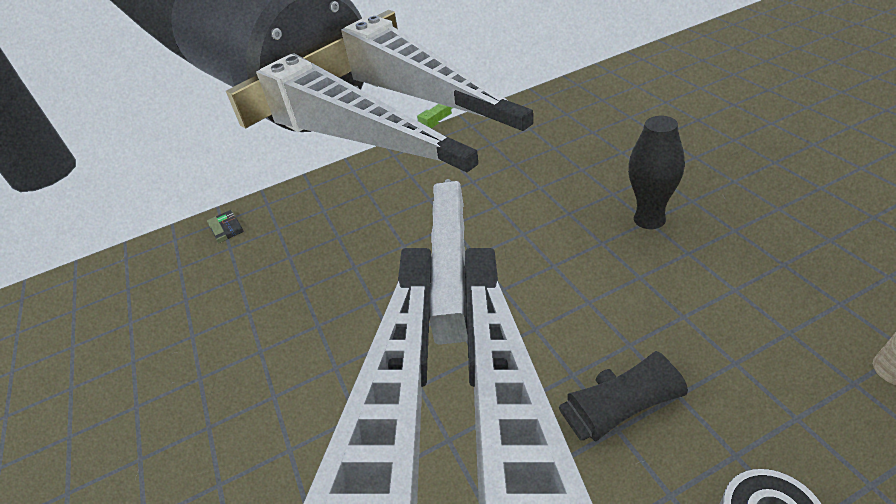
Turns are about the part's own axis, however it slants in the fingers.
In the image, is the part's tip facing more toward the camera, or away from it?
Away

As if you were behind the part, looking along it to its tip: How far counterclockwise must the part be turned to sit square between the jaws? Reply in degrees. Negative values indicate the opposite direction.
-8

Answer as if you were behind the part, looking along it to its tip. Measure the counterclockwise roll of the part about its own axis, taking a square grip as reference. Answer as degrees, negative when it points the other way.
8

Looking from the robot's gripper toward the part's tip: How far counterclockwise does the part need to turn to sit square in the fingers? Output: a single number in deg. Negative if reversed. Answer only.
-8
